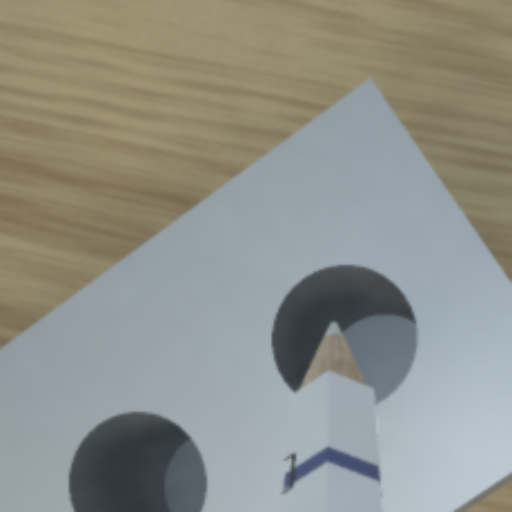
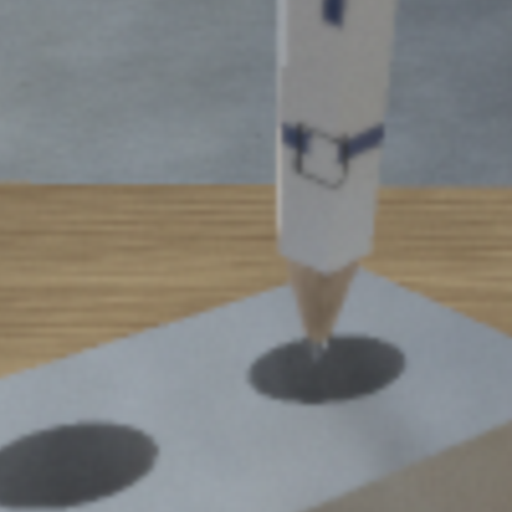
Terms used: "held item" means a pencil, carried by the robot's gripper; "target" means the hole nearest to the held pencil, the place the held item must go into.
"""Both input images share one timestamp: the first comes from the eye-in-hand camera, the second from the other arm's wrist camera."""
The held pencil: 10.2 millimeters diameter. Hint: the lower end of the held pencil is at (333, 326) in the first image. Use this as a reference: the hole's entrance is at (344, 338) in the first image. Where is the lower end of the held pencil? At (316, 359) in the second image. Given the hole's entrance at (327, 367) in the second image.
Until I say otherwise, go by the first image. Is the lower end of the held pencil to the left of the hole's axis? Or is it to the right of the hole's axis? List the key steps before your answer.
Leading end at (333, 326), hole at (344, 338)
Gap along the axis ≈ 0.4 mm
Pushed straight in, it lands at (334, 326)
Its miss has a component of 9.6 px to the left
Scale that way ≈ 8.24 px/mm
Offset = 9.6 / 8.24 = 1.2 mm
So: left
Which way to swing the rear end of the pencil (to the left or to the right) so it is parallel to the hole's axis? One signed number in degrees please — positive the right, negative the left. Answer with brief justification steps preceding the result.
Leading end at (333, 326)
30 mm back along its center line: (333, 448)
If it were straight, that would be at (285, 284)
The difference has a component of 40.0 px to the right
At about 10.08 px/mm, that's 40.0 / 10.08 = 4.0 mm
Its rear end leans asin(4.0 / 30) = 8° that way, so its leading end points to the left
So: -8
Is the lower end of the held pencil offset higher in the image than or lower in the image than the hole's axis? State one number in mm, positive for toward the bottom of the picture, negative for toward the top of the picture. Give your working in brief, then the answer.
Leading end at (333, 326), hole at (344, 338)
Gap along the axis ≈ 0.4 mm
Pushed straight in, it lands at (334, 326)
Its miss has a component of 12.3 px toward the top of the picture
Scale that way ≈ 8.34 px/mm
Offset = 12.3 / 8.34 = 1.5 mm
So: -1.5
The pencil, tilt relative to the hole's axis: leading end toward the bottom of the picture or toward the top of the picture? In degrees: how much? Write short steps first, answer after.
Leading end at (333, 326)
30 mm back along its center line: (333, 448)
If it were straight, that would be at (285, 284)
The difference has a component of 159.8 px toward the bottom of the picture
At about 10.24 px/mm, that's 159.8 / 10.24 = 15.6 mm
Its rear end leans asin(15.6 / 30) = 31° that way, so its leading end points toward the top of the picture
So: 31° up
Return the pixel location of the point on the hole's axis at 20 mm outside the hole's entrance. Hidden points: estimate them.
(315, 314)
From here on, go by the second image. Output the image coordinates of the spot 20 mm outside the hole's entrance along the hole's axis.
(306, 197)
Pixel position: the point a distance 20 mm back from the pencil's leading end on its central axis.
(322, 250)
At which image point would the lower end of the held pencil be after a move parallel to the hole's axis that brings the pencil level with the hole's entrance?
(316, 362)
